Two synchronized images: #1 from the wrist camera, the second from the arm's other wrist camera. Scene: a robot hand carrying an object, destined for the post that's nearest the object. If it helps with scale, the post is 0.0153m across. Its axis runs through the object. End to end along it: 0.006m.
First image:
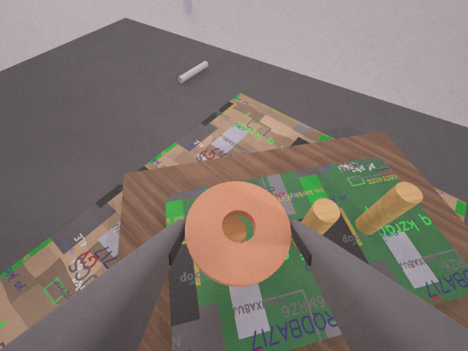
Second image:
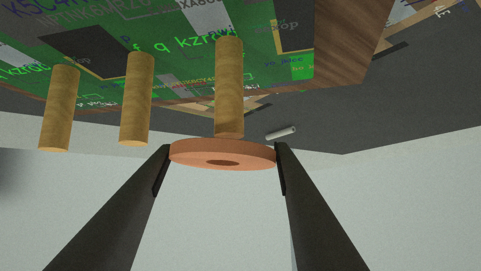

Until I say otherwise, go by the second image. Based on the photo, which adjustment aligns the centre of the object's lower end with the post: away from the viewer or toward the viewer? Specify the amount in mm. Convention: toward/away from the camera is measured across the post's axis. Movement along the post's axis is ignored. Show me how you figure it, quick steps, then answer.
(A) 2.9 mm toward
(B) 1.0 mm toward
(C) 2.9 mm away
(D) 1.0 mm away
The second image: leading end at (223, 150), post at (229, 136)
The first image: leading end at (237, 230), post at (232, 230)
Let g be the gap along the axis, d the offset away from the second image's camera, and s the offset to the right in the second image
s ≈ -2.7 mm
In the second image it looks 7.1 mm out along the axis: 0.97 g + 0.26 d = 7.1
In the first image it looks 0.0 mm out along the axis: 0.35 g + 0.93 d + 0.05 s = 0.0
Solving: g = 8.1 mm, d = -2.9 mm
So: C

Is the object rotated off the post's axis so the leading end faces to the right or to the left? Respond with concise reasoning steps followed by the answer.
Leading end at (223, 150)
10 mm back along its center line: (222, 171)
If it were straight, that would be at (223, 171)
The difference has a component of 1.4 px to the left
At about 2.1 px/mm, that's 1.4 / 2.1 = 0.7 mm
Its tail end leans asin(0.7 / 10) = 4° that way, so its leading end points to the right
So: right
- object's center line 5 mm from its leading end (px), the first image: (238, 226)
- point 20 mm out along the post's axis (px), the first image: (233, 214)
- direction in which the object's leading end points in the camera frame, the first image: [-0.08, 0.58, 0.81]
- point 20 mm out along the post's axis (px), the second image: (229, 175)
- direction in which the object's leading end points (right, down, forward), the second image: [0.06, -0.96, 0.26]
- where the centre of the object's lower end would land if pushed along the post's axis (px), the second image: (223, 134)
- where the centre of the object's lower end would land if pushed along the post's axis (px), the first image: (237, 235)
